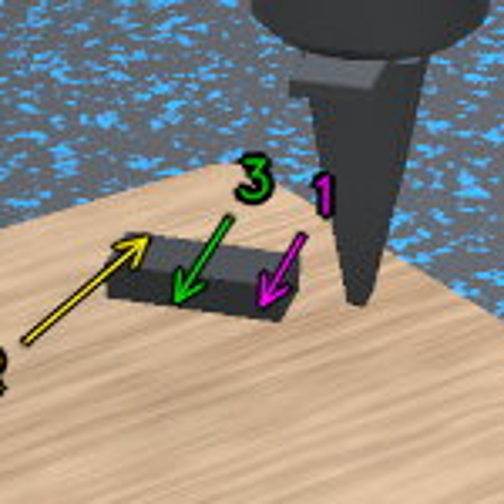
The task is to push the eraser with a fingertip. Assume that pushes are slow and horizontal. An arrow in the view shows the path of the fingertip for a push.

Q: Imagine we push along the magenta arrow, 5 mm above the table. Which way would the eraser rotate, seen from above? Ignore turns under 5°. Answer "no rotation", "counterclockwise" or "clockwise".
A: clockwise
